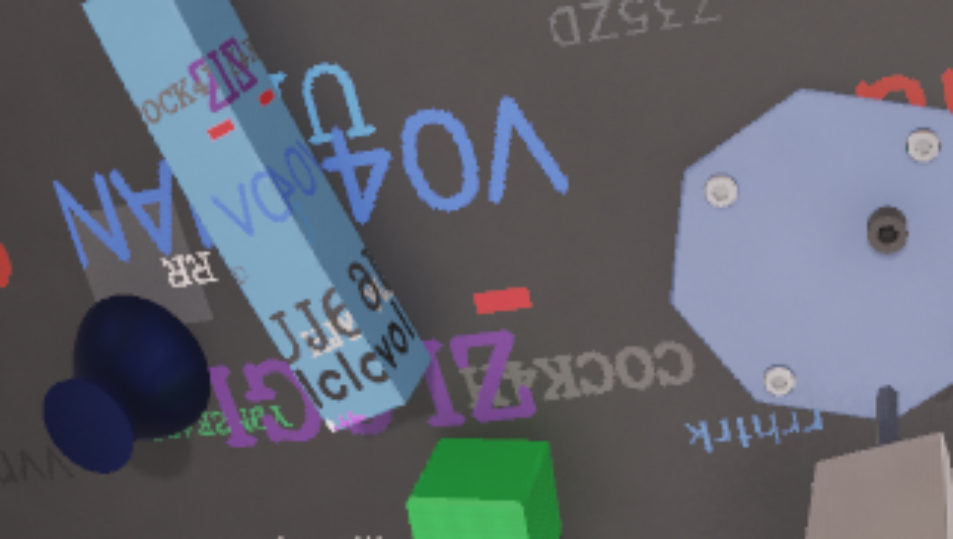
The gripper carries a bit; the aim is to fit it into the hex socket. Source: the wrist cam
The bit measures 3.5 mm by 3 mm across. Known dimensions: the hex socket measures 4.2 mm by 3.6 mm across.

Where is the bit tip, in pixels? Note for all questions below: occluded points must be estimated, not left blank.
[887, 393]
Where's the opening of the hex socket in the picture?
[887, 235]
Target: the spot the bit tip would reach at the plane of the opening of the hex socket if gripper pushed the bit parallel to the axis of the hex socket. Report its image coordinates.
[887, 247]
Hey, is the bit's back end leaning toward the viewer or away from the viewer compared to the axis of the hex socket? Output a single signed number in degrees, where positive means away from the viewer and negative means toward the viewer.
0
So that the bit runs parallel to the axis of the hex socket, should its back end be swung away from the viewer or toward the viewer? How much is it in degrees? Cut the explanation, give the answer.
0°
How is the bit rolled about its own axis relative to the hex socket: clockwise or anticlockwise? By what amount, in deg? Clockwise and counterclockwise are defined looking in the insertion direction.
Unclear from this view: somewhere between 13° clockwise and 28° anticlockwise. A closer look or another angle would help.
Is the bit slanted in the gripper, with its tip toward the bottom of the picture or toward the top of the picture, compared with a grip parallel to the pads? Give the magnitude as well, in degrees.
0°
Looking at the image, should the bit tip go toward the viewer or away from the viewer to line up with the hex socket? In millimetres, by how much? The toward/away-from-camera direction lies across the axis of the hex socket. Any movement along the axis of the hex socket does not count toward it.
2 mm toward
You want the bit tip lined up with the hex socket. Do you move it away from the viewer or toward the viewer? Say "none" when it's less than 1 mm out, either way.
Toward
